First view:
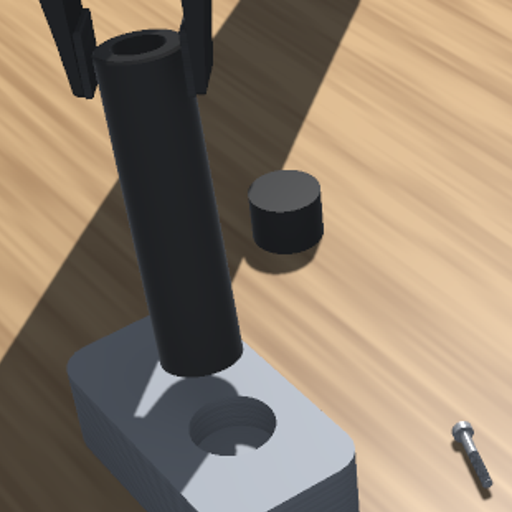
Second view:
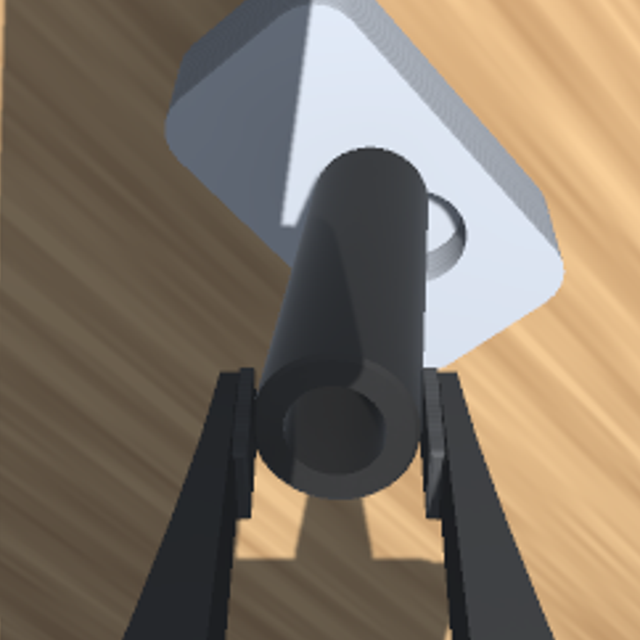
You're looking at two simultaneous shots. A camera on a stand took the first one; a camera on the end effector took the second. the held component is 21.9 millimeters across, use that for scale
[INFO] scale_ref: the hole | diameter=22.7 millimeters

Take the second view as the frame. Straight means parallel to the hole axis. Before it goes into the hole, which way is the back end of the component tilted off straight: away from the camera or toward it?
The back end is tilted 10° toward the camera.
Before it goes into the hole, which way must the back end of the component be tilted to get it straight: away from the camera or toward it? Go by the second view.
The back end must be tilted 10° away from the camera.
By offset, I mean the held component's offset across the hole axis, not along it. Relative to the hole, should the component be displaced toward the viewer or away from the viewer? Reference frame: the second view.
Away from the viewer
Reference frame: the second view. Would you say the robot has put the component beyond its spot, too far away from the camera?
No
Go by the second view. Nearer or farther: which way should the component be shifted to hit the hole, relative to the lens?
Farther
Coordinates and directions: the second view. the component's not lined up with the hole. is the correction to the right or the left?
to the right
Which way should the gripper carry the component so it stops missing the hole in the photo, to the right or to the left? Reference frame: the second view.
It should carry it to the right.
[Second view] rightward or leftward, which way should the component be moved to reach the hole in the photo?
rightward
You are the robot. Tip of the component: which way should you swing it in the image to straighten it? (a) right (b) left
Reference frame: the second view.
b
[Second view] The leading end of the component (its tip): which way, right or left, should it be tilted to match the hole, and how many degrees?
Left, 4°
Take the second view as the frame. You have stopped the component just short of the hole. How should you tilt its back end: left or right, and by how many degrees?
Right, 4°
